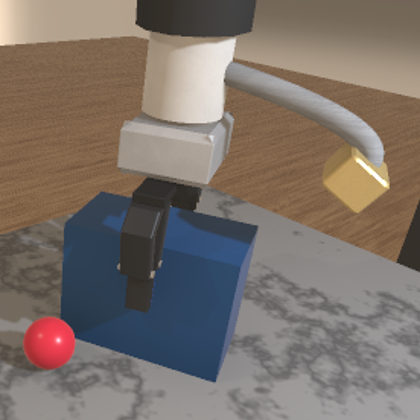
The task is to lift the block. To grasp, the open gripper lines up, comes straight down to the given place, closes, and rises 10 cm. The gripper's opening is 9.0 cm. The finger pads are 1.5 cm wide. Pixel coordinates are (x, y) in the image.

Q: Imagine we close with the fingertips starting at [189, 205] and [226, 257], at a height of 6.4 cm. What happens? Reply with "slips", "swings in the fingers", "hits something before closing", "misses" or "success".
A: hits something before closing
